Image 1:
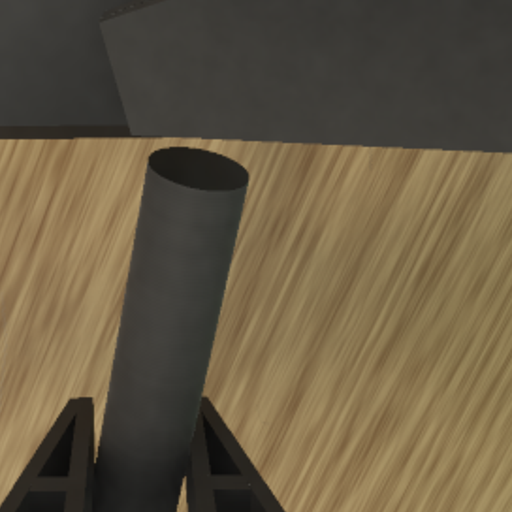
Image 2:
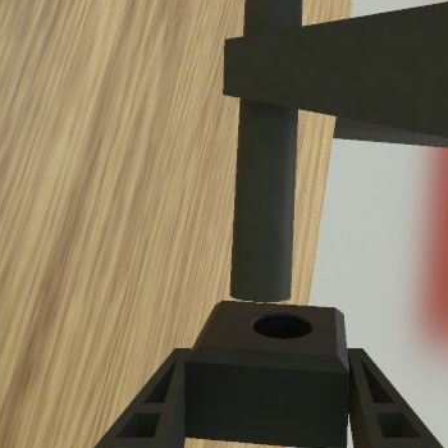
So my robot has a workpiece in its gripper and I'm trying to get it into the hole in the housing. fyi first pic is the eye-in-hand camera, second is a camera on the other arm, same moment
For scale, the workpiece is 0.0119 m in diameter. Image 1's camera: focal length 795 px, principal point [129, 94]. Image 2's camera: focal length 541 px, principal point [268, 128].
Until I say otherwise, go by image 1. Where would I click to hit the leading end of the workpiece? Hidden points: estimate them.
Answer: [198, 167]
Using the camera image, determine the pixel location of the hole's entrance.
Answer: [103, 98]
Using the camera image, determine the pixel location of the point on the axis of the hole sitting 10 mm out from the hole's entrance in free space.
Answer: [105, 183]
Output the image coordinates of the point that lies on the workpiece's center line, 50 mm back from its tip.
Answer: [133, 502]
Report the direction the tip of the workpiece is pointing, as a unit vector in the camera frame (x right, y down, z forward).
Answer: [0.15, -0.94, -0.32]
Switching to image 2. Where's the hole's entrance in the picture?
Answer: [282, 325]
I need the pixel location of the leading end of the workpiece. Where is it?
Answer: [260, 295]
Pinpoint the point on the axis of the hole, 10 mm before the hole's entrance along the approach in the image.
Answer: [283, 278]
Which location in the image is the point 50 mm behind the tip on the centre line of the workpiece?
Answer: [271, 44]
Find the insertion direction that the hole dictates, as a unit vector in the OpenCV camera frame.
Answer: [-0.03, 1.00, 0.05]
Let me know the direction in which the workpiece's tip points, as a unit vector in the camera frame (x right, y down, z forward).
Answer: [-0.05, 0.99, -0.11]
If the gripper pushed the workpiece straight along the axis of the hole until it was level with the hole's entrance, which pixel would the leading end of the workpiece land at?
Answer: [258, 346]
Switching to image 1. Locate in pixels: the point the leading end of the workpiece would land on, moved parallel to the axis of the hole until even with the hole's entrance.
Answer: [199, 86]
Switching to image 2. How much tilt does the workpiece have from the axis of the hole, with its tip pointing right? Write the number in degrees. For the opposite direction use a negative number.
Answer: -1
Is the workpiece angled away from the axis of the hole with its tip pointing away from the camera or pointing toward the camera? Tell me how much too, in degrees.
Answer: Toward, 9°
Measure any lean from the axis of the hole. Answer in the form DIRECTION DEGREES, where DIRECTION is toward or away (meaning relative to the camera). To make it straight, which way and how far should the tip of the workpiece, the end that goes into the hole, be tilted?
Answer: away 9
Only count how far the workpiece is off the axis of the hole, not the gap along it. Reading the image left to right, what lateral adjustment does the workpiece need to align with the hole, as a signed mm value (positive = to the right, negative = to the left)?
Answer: +4.7 mm
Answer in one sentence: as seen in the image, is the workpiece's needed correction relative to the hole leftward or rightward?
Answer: Its needed correction is rightward.
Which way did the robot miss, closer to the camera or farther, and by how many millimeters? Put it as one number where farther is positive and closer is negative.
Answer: -10.3 mm
